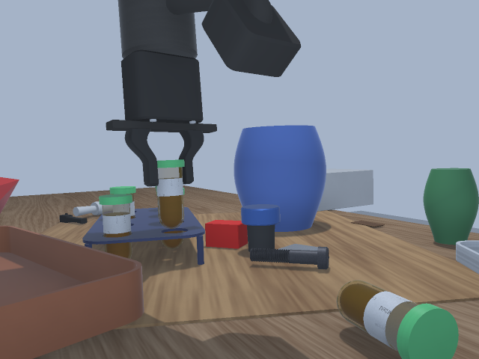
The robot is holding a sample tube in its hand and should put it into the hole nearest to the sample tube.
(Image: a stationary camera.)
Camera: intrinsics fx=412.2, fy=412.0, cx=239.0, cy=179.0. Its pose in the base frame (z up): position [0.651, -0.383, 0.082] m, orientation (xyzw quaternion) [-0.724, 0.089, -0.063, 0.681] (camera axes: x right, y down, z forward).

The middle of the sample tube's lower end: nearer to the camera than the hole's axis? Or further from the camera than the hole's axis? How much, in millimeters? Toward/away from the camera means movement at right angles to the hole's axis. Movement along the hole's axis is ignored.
Hard to tell from this view: probably between 13 mm nearer and 5 mm further. A closer look or another angle would help.

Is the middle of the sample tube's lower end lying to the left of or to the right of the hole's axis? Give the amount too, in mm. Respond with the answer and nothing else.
2 mm left

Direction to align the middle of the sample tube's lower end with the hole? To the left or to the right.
right

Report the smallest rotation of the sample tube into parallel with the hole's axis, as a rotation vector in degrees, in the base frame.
[1, 0, 0]

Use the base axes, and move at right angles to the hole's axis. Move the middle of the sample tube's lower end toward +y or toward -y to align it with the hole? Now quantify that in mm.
Hard to tell from this view: somewhere between 8 mm -y and 10 mm +y. A closer look or another angle would help.

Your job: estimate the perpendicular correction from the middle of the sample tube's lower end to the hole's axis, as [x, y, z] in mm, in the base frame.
[2.0, -1.1, 0.0]
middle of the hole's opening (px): (174, 230)
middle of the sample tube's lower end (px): (172, 228)
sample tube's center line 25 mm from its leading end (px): (170, 196)
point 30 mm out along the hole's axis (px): (173, 192)
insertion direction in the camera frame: [0.03, 1.00, 0.06]
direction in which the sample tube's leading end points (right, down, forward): [0.04, 1.00, 0.05]
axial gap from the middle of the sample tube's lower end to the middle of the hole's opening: 2 mm
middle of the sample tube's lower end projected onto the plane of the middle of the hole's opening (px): (172, 230)
